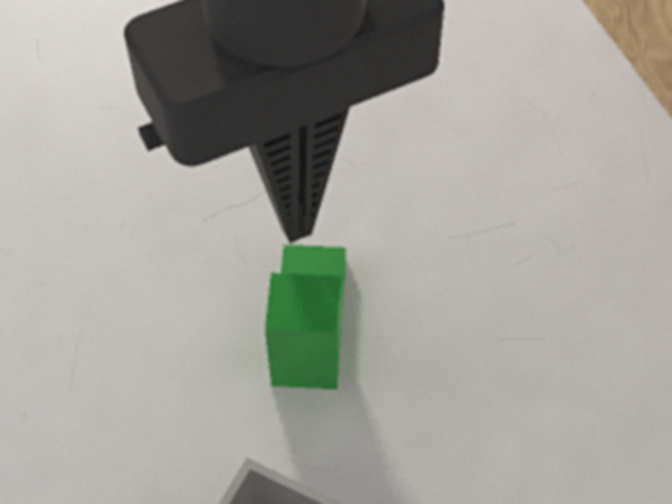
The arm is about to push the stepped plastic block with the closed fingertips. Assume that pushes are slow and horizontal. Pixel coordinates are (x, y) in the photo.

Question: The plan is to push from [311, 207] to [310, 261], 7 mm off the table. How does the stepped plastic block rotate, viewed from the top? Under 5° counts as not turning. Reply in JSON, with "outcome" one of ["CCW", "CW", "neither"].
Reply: {"outcome": "neither"}
